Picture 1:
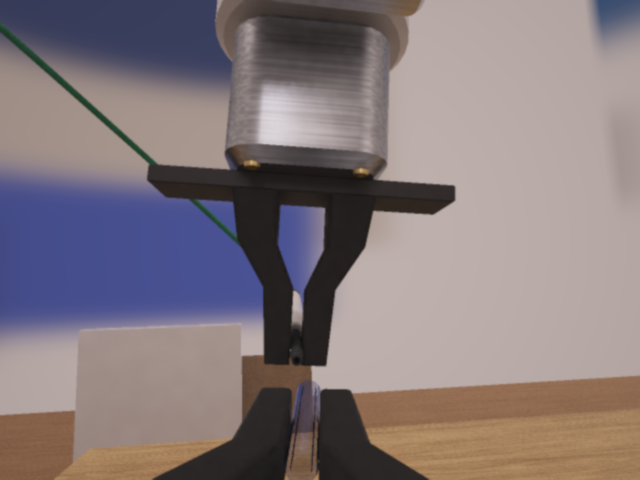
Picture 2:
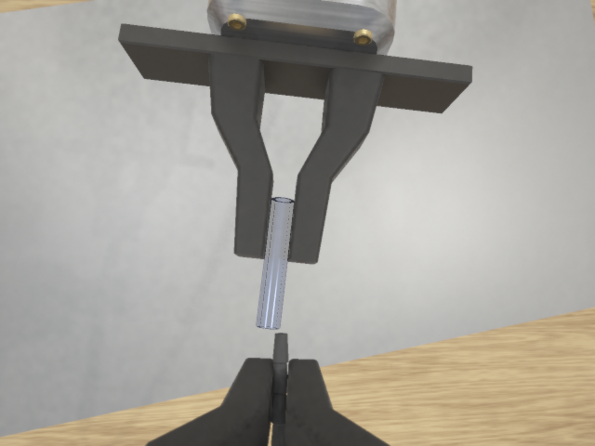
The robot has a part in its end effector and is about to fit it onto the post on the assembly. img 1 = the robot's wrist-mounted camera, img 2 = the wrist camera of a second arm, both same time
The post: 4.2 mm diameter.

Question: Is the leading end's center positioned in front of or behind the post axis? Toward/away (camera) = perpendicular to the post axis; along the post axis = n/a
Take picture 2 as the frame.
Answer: Behind
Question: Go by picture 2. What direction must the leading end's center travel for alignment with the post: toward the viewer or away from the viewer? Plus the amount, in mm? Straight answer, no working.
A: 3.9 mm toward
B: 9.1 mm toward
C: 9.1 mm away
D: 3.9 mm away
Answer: B
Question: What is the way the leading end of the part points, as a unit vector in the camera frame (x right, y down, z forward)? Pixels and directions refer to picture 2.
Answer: [-0.11, 0.98, -0.17]
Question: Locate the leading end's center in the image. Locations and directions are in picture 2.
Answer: (267, 327)
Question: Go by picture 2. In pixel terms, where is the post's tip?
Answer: (281, 333)
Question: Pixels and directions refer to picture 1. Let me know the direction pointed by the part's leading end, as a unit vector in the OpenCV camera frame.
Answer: [0.02, -0.05, 1.00]
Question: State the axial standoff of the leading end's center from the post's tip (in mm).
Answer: 0.4 mm
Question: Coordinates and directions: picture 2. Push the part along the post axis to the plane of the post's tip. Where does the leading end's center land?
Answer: (267, 329)
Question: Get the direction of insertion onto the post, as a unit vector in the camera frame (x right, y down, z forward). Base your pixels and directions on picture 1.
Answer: [-0.08, -0.04, 1.00]
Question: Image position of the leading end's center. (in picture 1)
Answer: (309, 391)
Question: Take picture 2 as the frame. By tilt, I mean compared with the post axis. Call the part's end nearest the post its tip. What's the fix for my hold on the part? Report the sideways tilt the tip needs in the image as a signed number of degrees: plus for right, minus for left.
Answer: 5°
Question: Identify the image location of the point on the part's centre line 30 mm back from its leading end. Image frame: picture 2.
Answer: (280, 223)
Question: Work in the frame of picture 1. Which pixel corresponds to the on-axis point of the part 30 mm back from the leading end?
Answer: (303, 448)
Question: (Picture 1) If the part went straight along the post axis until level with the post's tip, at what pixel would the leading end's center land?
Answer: (308, 390)
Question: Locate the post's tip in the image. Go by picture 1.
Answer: (296, 360)
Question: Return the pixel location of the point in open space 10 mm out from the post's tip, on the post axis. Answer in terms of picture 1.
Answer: (297, 373)
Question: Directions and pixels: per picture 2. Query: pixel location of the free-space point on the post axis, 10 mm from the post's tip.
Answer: (282, 294)
